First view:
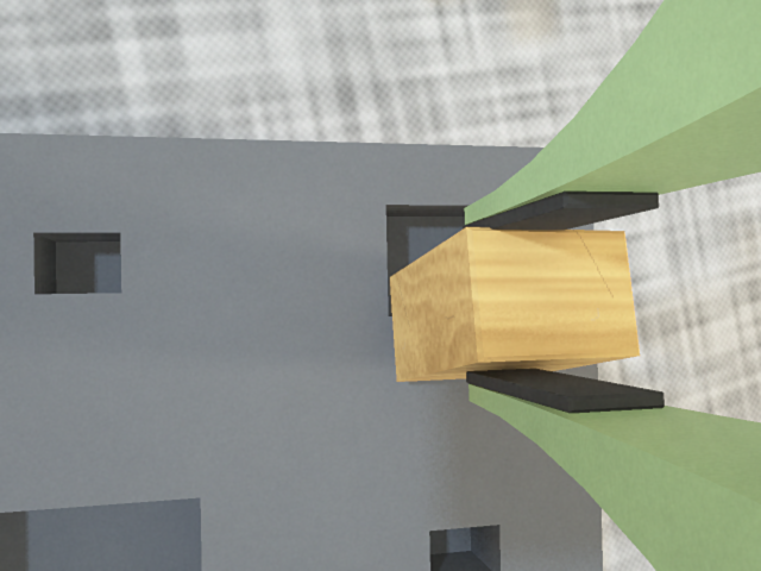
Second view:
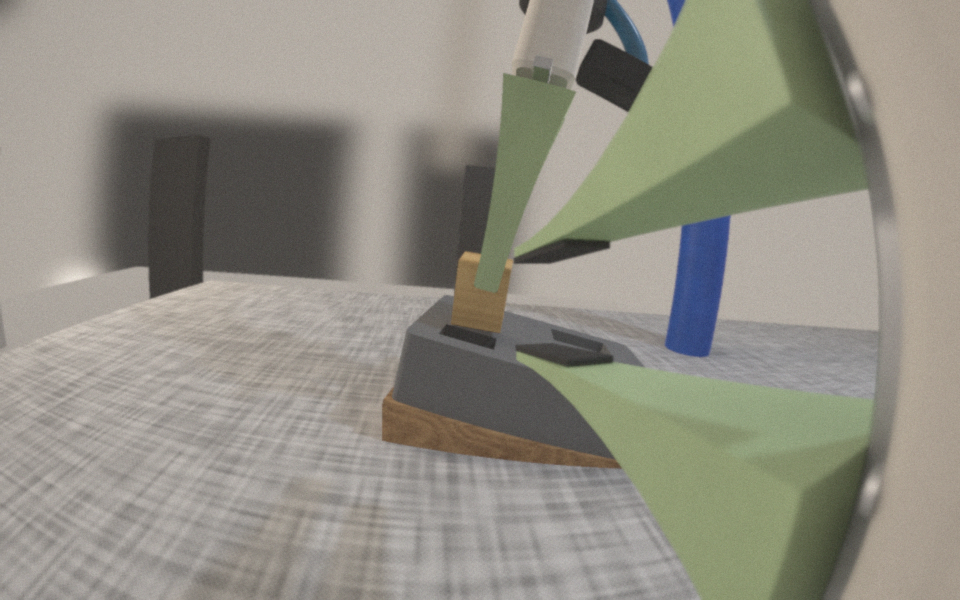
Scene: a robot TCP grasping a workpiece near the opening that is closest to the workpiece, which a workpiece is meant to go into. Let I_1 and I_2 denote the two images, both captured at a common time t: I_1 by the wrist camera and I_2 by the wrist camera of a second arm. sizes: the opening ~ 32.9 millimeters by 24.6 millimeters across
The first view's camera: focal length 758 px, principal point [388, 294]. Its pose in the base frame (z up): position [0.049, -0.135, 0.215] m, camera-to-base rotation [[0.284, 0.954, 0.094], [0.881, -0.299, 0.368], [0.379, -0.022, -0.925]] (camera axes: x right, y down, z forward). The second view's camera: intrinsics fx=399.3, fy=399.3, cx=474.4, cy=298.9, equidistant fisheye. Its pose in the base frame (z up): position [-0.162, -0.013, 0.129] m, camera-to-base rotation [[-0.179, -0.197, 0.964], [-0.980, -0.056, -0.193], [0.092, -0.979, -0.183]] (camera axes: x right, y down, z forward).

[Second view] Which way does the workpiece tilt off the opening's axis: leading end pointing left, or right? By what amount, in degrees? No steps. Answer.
Right, 6°
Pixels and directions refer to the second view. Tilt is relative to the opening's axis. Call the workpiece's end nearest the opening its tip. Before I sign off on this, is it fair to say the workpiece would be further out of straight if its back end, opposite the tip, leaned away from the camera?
No
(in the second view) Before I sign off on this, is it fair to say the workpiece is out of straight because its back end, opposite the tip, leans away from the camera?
No
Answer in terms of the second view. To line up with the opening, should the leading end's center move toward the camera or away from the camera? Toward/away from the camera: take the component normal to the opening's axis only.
Toward
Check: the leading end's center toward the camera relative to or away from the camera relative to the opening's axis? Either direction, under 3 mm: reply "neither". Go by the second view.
Away
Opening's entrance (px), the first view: [458, 259]
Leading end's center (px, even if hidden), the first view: [458, 328]
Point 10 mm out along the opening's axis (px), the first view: [473, 256]
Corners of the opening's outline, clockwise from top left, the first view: [385, 204], [525, 205], [528, 312], [388, 316]
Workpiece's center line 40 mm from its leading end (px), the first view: [553, 293]
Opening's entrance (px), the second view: [468, 336]
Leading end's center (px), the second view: [477, 322]
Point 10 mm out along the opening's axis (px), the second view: [473, 320]
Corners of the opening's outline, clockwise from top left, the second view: [446, 323], [496, 338], [494, 350], [438, 333]
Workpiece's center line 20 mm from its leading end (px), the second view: [482, 292]
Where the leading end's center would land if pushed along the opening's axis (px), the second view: [475, 331]
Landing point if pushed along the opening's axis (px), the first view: [450, 327]
